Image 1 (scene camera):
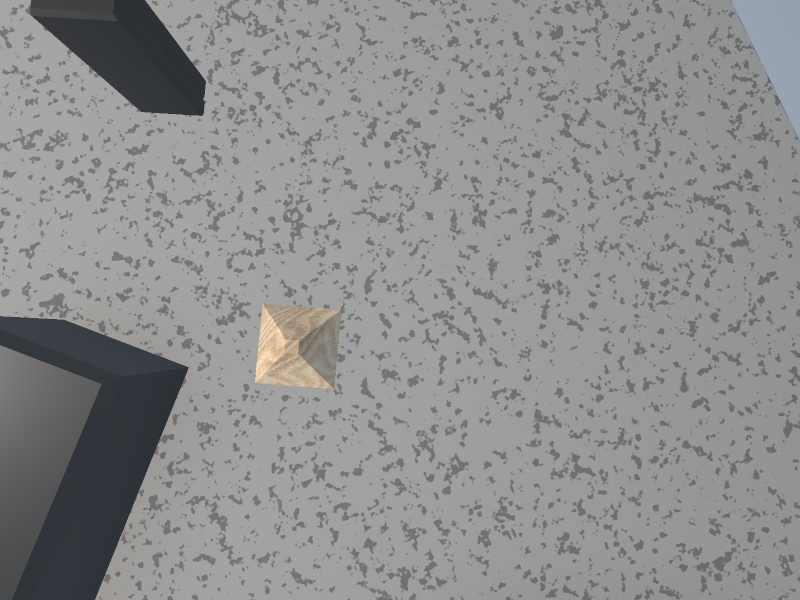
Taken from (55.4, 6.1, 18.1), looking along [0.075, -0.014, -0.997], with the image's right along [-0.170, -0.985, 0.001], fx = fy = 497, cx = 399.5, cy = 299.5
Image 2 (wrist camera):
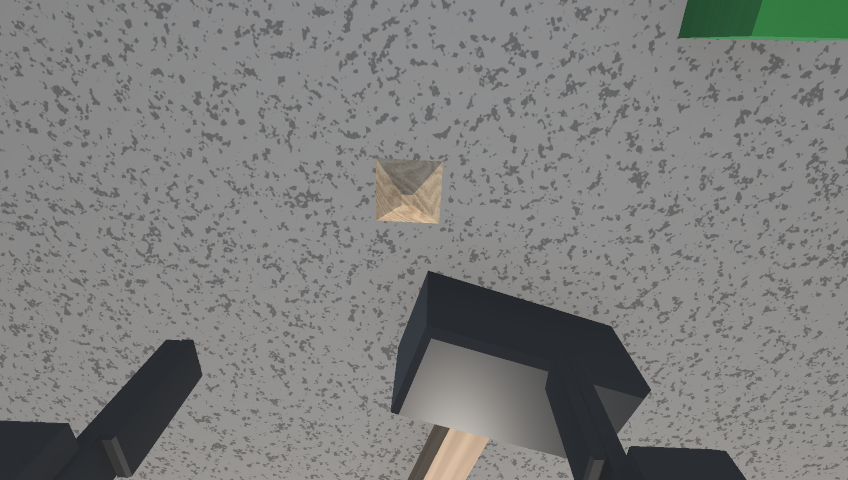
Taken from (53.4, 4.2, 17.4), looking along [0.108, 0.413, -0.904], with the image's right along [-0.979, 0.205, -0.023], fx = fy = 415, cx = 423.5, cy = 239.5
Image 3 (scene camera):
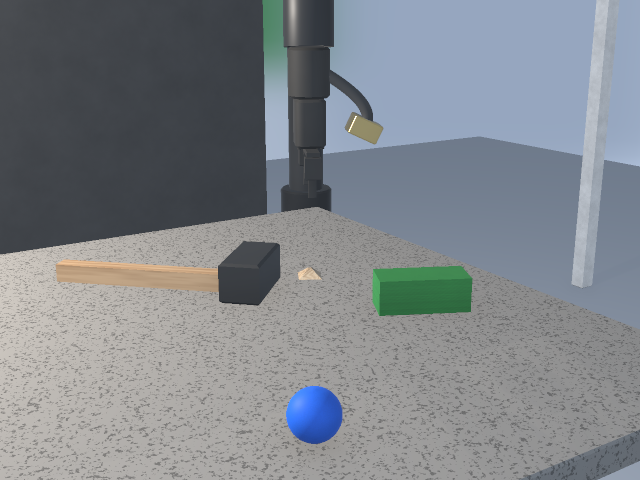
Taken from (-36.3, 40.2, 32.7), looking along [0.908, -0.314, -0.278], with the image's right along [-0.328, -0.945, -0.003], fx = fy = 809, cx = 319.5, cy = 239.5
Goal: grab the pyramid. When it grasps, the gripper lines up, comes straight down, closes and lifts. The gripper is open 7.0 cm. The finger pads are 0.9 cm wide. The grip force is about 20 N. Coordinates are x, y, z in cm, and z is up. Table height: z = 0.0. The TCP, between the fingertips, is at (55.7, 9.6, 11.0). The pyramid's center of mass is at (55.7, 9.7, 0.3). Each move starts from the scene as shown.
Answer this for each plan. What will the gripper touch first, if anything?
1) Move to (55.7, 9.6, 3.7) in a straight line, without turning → Nothing
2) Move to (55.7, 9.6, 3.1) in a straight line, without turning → Nothing
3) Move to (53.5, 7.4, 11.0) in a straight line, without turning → Nothing
